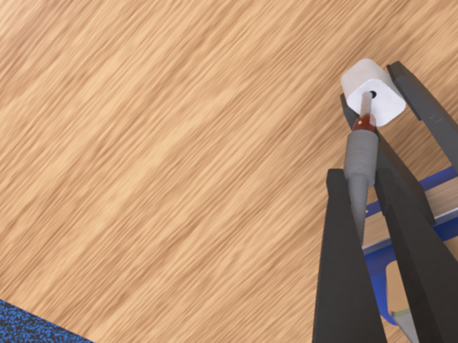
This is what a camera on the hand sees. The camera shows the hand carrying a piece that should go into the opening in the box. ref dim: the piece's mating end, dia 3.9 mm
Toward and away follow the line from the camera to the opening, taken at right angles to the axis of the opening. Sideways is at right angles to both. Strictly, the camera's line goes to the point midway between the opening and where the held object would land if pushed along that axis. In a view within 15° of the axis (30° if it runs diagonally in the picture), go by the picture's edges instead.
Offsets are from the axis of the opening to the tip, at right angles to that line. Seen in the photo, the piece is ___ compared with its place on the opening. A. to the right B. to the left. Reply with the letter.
B
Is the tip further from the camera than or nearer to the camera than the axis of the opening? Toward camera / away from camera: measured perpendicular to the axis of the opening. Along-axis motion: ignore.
Nearer
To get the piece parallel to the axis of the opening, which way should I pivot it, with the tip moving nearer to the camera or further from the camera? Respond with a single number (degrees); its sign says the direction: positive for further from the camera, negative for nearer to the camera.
9
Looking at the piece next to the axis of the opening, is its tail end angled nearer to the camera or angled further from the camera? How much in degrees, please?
9° further
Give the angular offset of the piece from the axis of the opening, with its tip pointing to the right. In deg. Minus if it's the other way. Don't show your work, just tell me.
19
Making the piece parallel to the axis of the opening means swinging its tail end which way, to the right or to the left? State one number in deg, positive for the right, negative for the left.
19
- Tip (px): (367, 94)
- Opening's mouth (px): (371, 95)
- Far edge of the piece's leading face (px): (368, 97)
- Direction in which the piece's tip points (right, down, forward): [0.23, -0.83, 0.51]
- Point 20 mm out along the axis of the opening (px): (383, 125)
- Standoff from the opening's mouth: 2 mm
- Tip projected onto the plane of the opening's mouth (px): (366, 91)
